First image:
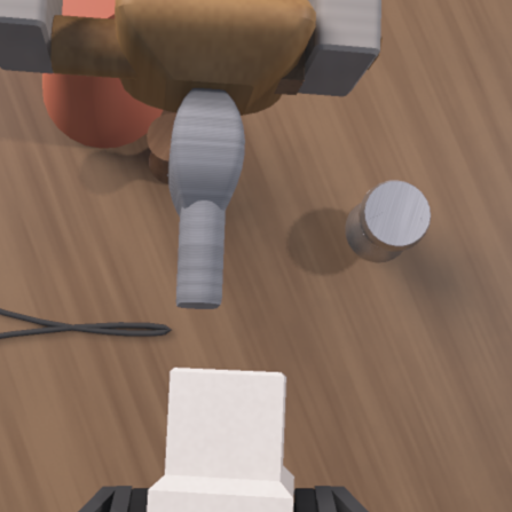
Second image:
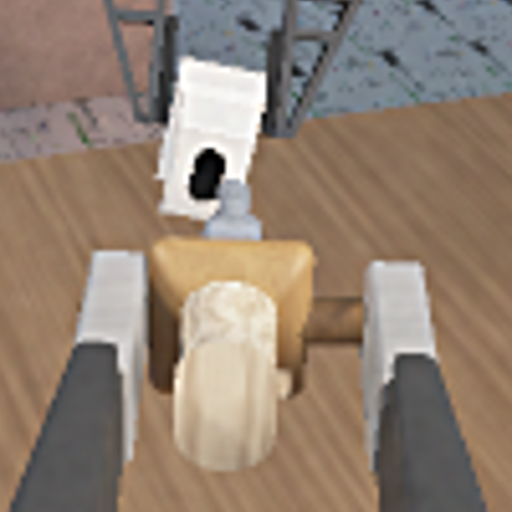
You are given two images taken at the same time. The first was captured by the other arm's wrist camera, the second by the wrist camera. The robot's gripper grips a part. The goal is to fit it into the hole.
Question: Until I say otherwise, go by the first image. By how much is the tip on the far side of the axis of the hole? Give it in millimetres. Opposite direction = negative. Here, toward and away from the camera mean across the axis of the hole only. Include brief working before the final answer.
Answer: The first image: tip at (198, 305), hole at (233, 371)
The second image: tip at (233, 204), hole at (207, 176)
Let g be the gap along the axis, d the offset away from the first image's camera, and s the offset to the right in the first image
s ≈ -4.6 mm
In the first image it looks 7.8 mm out along the axis: 1.0 g - 0.01 d = 7.8
In the second image it looks 4.3 mm out along the axis: 0.49 g + 0.87 d - 0.03 s = 4.3
Solving: g = 7.8 mm, d = 0.4 mm
Final answer: 0.4

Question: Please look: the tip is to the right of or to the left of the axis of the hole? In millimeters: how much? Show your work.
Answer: Tip at (198, 305), hole at (233, 371)
Gap along the axis ≈ 7.8 mm
Pushed straight in, it lands at (195, 369)
Its miss has a component of 38.1 px left
Scale that way ≈ 8.22 px/mm
Offset = 38.1 / 8.22 = 4.6 mm
Final answer: 4.6 mm left

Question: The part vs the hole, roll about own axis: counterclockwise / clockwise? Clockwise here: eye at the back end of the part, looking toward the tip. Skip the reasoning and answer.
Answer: counterclockwise
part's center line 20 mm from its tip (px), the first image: (204, 147)
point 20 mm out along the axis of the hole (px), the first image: (240, 209)
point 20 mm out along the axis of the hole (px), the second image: (202, 239)
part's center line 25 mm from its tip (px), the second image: (230, 290)
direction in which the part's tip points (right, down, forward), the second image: [0.04, -0.51, 0.86]
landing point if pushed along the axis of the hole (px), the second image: (234, 181)
